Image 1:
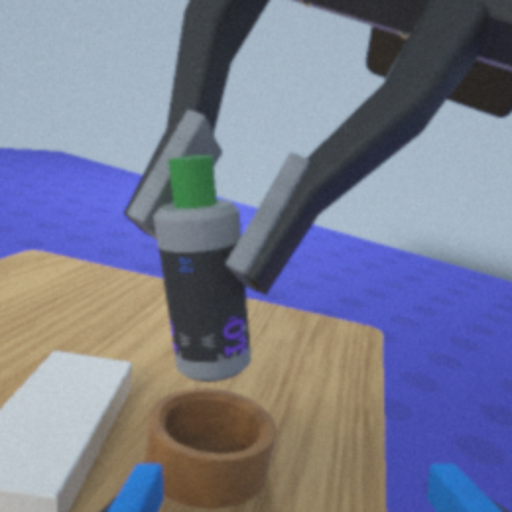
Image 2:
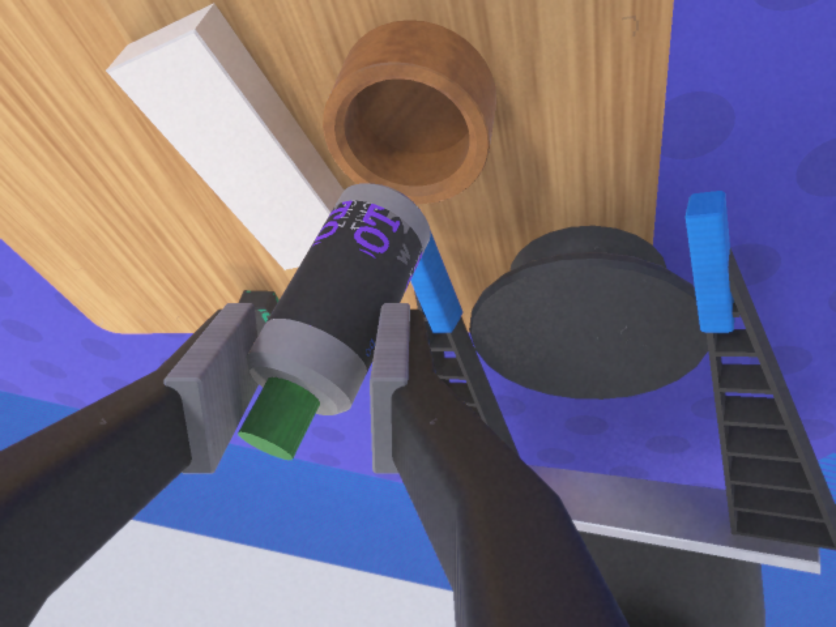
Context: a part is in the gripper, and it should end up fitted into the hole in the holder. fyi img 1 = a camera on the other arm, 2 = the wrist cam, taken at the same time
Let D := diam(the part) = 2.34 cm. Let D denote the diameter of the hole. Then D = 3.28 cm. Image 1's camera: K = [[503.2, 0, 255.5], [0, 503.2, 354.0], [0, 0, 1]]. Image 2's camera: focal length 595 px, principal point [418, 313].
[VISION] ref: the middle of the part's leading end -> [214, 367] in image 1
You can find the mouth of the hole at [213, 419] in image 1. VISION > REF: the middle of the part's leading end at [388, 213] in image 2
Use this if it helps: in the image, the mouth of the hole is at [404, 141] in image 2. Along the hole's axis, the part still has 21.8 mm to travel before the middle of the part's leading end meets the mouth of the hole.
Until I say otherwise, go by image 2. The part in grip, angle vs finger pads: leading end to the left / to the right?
Right

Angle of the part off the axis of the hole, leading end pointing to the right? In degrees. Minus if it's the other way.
9.8

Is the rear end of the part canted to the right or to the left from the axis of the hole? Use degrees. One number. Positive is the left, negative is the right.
9.8

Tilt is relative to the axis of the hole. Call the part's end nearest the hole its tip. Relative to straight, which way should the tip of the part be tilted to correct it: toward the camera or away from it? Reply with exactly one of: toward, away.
away

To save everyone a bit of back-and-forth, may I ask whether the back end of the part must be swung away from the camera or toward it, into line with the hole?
Toward

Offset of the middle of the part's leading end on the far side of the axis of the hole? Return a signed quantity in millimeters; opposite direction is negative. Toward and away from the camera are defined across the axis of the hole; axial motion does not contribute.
4.2

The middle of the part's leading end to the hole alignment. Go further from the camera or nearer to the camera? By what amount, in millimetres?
4.2 mm nearer
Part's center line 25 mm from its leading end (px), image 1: [205, 290]
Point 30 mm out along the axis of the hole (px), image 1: [225, 339]
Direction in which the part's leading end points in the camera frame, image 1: [0.07, 0.90, 0.43]
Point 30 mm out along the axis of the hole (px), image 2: [380, 225]
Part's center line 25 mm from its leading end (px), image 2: [344, 296]
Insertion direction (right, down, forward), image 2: [0.17, -0.79, 0.58]
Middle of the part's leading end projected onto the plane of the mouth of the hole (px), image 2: [404, 155]
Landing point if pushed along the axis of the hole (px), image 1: [206, 425]
